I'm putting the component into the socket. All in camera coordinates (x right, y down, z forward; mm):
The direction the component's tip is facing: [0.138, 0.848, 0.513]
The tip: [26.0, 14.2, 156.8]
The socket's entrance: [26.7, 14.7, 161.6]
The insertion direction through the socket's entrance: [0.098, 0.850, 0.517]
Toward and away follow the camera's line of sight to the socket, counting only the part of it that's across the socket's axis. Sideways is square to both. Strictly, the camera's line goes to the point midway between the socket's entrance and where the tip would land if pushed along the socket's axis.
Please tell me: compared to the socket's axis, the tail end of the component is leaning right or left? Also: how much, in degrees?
Left, 2 degrees
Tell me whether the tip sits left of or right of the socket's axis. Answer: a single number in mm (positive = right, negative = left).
0.0
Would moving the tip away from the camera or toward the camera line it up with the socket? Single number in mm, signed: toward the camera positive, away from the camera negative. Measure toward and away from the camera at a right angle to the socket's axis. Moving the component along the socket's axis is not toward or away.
-3.8
